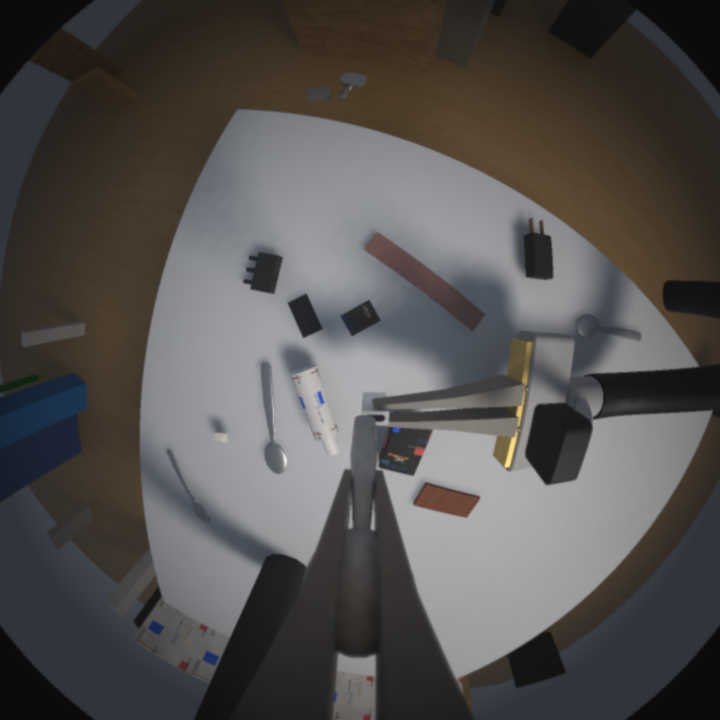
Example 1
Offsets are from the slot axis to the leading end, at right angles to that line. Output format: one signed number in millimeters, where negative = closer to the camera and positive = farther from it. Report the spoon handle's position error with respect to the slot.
-8.0
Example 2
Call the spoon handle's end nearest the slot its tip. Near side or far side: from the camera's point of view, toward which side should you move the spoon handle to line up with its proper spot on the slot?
Far side
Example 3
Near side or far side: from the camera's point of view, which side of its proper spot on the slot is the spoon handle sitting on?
Near side
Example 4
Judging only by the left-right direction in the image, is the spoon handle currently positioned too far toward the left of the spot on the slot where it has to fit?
Yes
